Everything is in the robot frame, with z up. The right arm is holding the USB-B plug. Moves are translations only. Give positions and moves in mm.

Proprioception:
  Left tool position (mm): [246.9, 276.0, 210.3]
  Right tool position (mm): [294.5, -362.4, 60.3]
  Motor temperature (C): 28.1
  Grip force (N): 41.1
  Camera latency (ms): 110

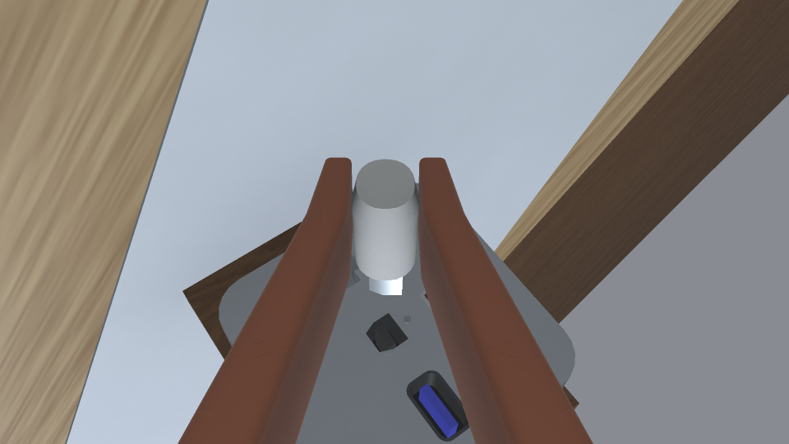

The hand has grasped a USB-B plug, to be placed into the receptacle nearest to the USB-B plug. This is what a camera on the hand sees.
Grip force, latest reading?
41.1 N
